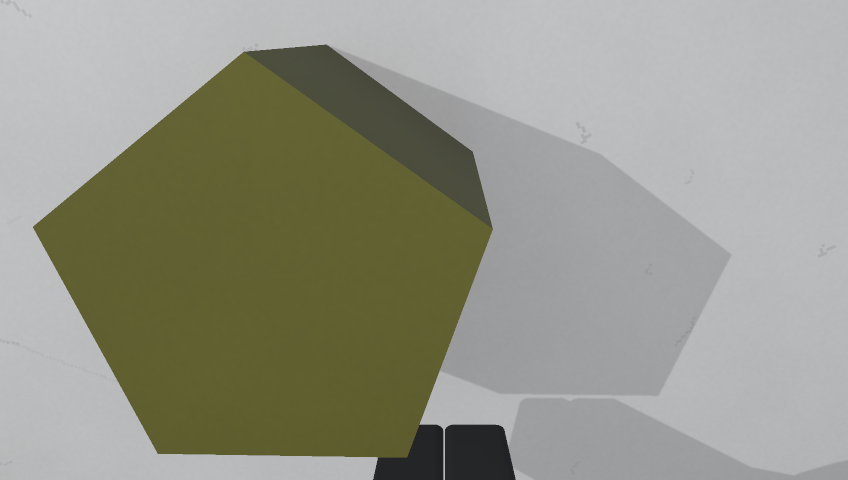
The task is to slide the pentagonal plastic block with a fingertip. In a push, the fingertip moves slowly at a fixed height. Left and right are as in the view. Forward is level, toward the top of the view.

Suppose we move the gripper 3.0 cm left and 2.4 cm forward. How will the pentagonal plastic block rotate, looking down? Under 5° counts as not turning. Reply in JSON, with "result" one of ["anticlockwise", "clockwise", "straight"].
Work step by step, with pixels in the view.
The push goes from [444, 463] to [239, 323].
In the view, it goes mostly left.
The center of mass is at [308, 234].
The push's line passes below the center of mass.
Pushing left, below the center of mass, turns it clockwise.
Answer: {"result": "clockwise"}

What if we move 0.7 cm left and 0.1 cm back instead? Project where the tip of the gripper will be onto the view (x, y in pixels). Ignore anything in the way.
[400, 467]
